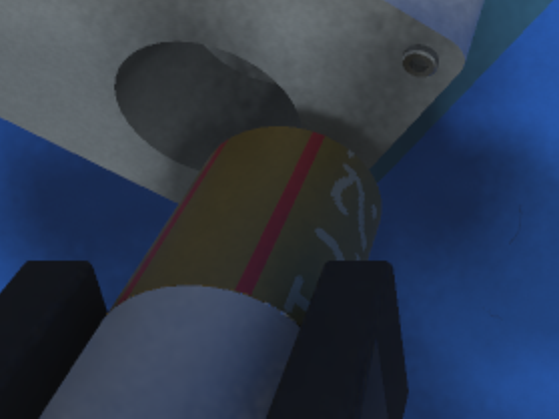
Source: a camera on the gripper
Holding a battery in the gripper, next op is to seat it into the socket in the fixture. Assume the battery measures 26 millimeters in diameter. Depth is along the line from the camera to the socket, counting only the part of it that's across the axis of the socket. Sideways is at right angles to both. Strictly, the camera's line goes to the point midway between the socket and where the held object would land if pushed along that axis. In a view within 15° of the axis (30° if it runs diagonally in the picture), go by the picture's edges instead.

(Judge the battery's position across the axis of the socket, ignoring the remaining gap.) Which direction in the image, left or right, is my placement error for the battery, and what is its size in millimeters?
Right, 16.4 mm
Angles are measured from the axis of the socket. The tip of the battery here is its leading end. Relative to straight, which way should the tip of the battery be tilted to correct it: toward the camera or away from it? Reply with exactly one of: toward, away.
toward
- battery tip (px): x=292, y=198
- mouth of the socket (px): x=209, y=113
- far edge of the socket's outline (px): x=183, y=165
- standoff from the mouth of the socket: 9.0 mm
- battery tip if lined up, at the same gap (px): x=179, y=159
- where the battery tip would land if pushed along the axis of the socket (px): x=314, y=151
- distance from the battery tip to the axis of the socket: 16.6 mm
